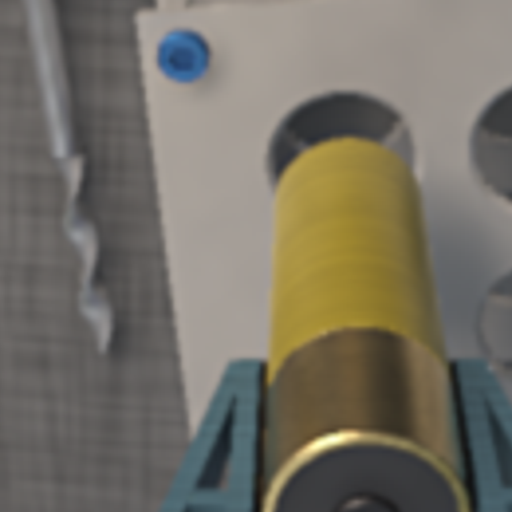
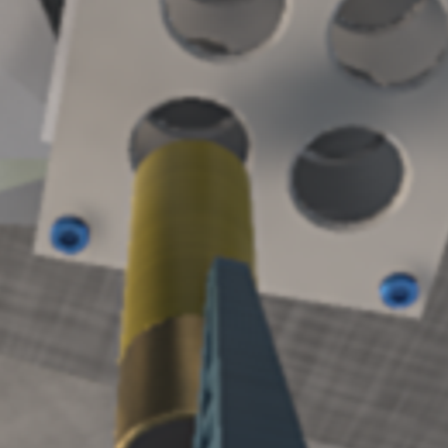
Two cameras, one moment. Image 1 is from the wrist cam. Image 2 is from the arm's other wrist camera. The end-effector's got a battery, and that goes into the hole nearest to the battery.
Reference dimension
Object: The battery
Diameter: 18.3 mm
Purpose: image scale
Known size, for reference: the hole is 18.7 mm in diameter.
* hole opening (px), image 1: [344, 163]
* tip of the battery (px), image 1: [348, 205]
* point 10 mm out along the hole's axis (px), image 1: [346, 196]
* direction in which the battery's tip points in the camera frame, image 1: [0.00, -0.39, 0.92]
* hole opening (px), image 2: [192, 151]
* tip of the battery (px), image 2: [192, 190]
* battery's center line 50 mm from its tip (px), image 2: [191, 393]
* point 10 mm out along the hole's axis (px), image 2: [191, 182]
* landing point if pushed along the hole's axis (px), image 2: [192, 150]
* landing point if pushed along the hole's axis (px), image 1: [346, 163]
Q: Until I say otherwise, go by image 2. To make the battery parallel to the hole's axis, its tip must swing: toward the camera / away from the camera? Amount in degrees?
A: 0°
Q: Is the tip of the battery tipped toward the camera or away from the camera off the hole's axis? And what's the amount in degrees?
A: 0°
